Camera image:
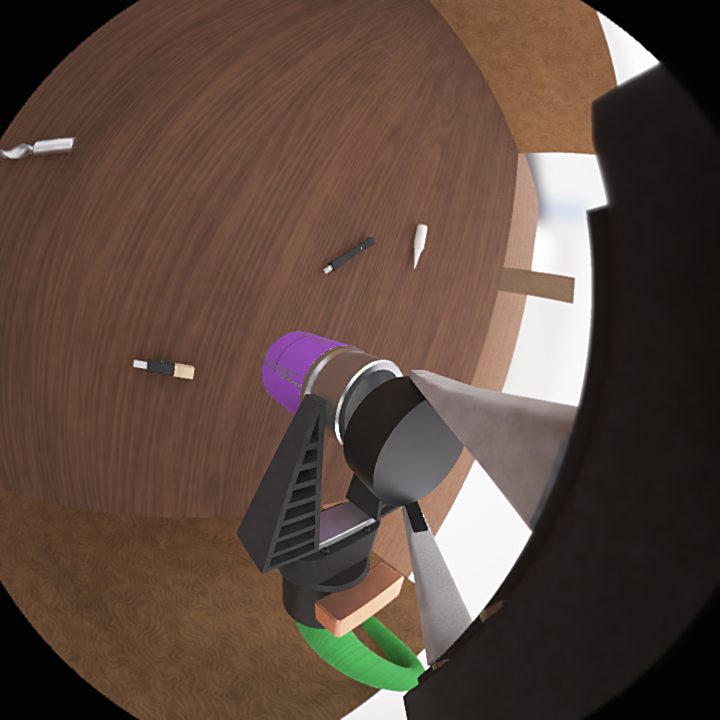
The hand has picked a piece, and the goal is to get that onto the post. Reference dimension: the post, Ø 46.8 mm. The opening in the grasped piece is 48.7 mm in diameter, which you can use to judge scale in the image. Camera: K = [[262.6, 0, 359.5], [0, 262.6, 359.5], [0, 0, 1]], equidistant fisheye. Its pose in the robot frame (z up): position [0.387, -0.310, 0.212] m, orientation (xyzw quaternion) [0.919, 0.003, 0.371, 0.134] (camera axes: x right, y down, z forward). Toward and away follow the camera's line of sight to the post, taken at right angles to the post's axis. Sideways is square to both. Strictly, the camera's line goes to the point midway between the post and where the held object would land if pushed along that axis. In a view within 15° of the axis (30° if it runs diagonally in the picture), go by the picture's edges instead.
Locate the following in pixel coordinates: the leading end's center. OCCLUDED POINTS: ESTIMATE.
(393, 430)
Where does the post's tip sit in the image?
(375, 408)
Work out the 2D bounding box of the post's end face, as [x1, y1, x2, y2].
[338, 362, 404, 450]
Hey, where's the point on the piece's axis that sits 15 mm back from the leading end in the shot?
(415, 446)
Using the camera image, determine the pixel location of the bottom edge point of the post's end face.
(353, 450)
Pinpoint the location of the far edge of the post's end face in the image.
(397, 420)
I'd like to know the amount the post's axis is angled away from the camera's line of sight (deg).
54 degrees
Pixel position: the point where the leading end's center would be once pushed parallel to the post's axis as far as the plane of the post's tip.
(375, 421)
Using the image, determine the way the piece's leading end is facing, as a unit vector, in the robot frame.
[0.21, -0.02, -0.98]
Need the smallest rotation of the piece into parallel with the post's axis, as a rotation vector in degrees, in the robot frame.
[1, 12, 0]
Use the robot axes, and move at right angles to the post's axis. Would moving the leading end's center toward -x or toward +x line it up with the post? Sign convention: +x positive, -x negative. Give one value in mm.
-1.4
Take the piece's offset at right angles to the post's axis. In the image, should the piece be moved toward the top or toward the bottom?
Top
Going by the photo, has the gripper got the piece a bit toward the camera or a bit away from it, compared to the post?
A bit away from the camera, 4.9 mm.
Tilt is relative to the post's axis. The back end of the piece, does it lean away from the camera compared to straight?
No
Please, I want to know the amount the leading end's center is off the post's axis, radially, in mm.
7.3 mm
